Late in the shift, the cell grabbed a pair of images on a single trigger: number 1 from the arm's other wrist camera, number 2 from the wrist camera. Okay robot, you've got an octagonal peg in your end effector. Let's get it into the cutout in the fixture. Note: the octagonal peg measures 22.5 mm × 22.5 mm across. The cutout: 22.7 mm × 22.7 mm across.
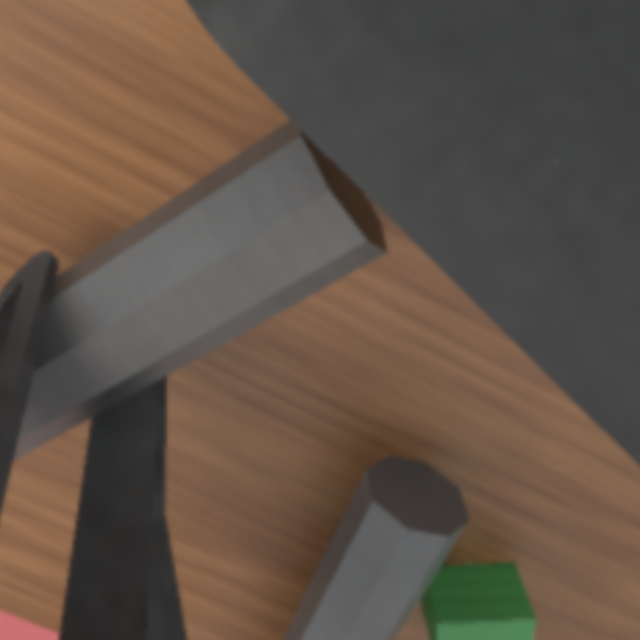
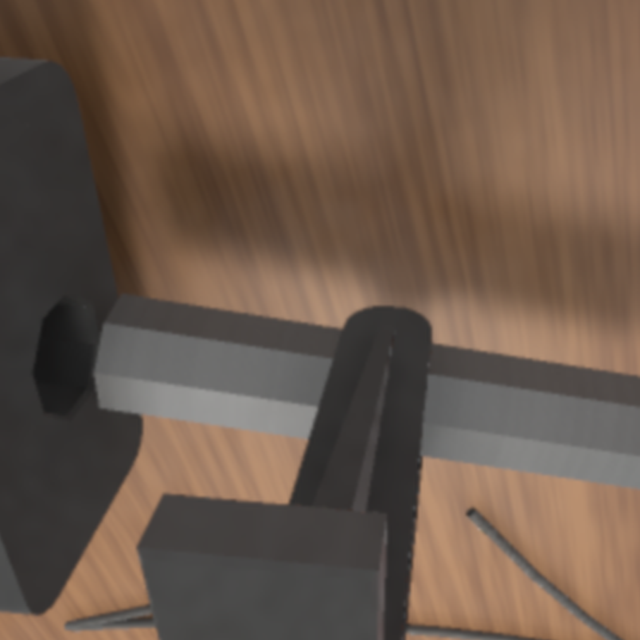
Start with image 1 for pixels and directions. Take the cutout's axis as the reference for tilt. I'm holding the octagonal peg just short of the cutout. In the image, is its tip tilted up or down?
Down
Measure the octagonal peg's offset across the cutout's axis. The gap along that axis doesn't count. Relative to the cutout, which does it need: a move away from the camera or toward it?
toward
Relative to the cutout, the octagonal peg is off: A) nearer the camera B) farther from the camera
B
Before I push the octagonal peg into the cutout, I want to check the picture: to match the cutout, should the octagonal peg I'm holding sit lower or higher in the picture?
lower
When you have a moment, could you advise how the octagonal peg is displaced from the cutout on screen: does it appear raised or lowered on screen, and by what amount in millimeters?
Raised, 1.2 mm
